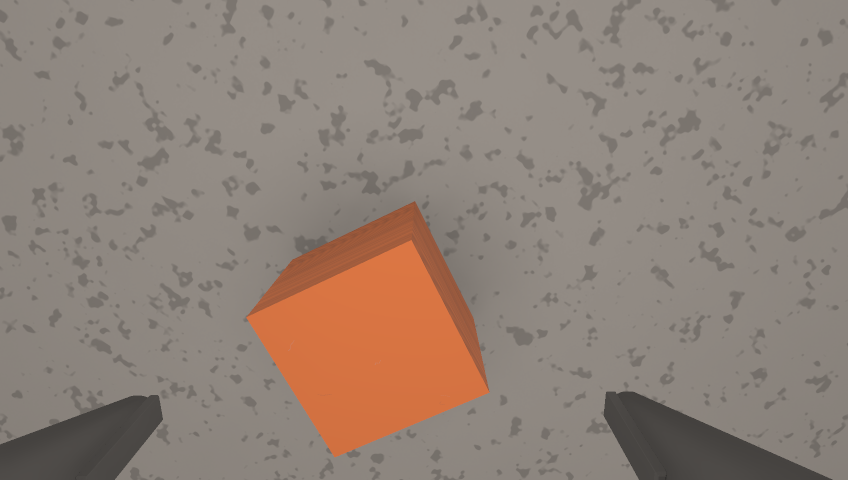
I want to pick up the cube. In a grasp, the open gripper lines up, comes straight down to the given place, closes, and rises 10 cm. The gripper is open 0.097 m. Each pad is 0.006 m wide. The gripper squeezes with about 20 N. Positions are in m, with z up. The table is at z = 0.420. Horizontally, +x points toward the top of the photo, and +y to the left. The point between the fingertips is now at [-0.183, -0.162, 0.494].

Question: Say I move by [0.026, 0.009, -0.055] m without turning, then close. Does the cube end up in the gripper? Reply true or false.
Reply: false

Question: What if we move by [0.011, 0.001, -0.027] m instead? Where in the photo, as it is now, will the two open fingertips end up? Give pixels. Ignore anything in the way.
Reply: [203, 309] and [572, 306]

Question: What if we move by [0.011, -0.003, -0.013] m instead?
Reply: [196, 336] and [605, 332]

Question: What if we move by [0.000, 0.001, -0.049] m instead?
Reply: [238, 313] and [548, 310]

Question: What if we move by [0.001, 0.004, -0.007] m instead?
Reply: [156, 386] and [575, 383]

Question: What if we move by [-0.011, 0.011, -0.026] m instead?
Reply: [173, 386] and [526, 383]
